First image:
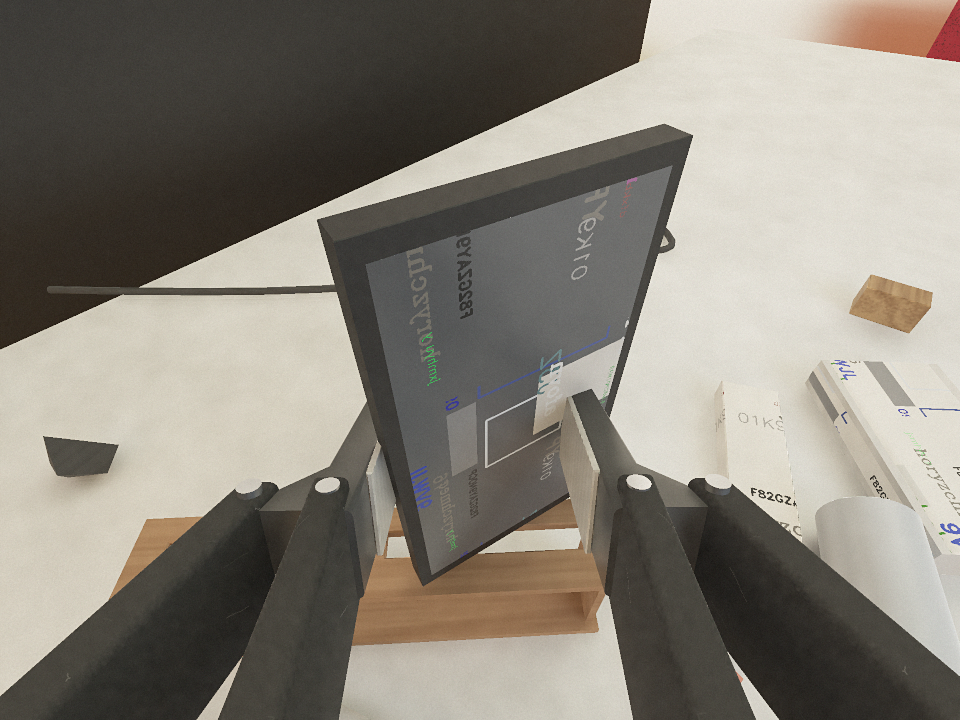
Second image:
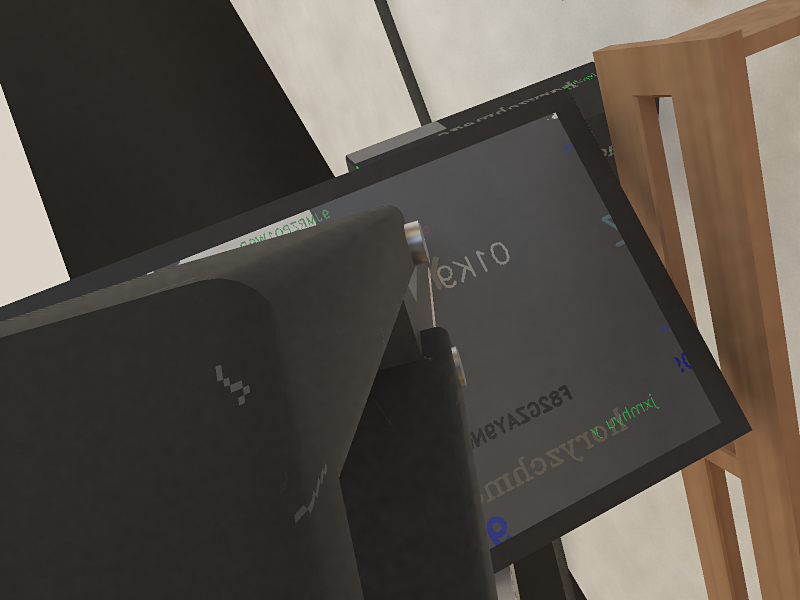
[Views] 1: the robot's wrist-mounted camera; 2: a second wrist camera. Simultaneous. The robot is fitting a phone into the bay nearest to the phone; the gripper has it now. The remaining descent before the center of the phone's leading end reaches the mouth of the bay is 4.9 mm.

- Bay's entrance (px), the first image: (486, 539)
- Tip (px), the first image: (506, 523)
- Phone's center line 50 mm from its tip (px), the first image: (512, 444)
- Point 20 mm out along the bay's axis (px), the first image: (486, 513)
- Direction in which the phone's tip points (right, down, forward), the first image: [0.01, 0.70, 0.71]
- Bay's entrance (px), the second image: (687, 287)
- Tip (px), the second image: (647, 258)
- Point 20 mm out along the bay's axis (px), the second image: (601, 329)
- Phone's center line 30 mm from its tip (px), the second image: (513, 321)
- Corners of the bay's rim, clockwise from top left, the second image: (635, 98), (669, 98), (734, 456), (701, 437)
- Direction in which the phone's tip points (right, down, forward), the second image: [0.89, -0.39, 0.24]
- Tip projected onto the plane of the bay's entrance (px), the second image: (668, 248)
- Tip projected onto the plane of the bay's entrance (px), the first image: (506, 529)

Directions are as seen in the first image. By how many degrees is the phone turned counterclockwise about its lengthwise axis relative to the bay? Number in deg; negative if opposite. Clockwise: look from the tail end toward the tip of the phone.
29

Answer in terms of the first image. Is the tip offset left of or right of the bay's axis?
Right

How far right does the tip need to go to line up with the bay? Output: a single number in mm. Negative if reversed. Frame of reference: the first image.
-7.1

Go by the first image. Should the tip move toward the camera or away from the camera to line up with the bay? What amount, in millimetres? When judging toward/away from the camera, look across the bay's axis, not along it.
Toward, 4.2 mm

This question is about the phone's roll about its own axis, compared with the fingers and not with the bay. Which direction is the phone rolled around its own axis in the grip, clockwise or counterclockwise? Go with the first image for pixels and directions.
Counterclockwise
